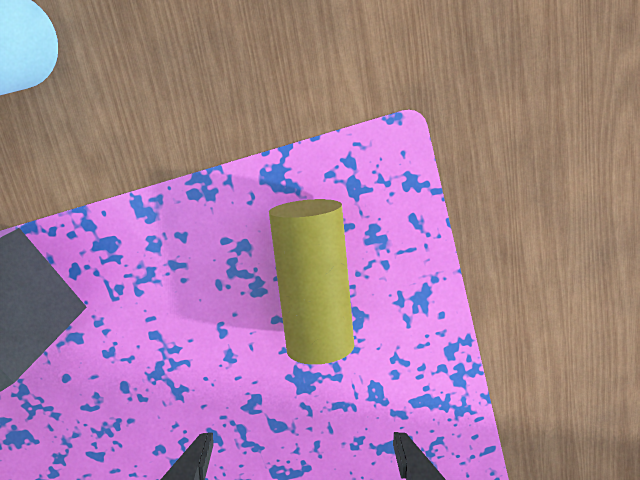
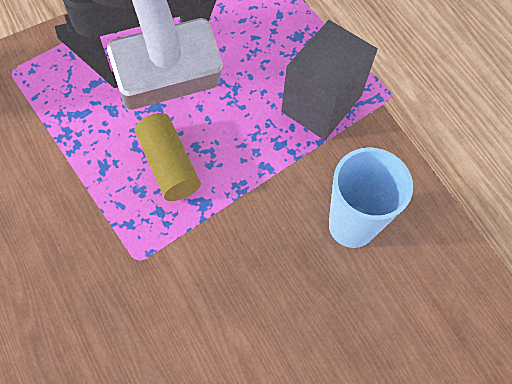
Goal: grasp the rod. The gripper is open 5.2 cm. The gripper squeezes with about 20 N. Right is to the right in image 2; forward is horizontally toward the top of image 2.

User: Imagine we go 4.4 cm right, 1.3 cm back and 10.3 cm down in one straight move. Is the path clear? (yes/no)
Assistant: yes
